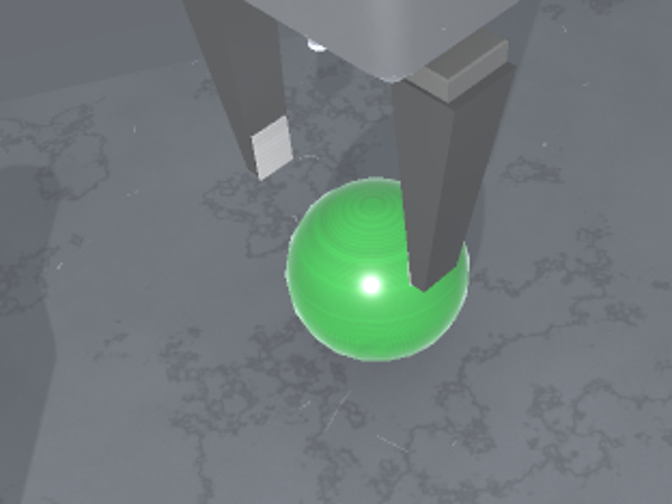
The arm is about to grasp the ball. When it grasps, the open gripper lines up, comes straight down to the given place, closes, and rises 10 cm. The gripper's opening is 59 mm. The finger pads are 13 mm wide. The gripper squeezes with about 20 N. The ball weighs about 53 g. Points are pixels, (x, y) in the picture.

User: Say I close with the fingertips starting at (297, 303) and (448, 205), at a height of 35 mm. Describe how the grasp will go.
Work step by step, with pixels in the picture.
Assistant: Way in: clear.
The fingers overlap it by 21 mm from their tips.
Width at the pads: 53 mm
Once gripped, the pads press on it about 10° from head-on.
Weight: about 53 g
Center of mass: (378, 269), 1 mm horizontally from the middle of where it's gripped
The pads can hold that.
Answer: It's held firmly, and lifts cleanly.
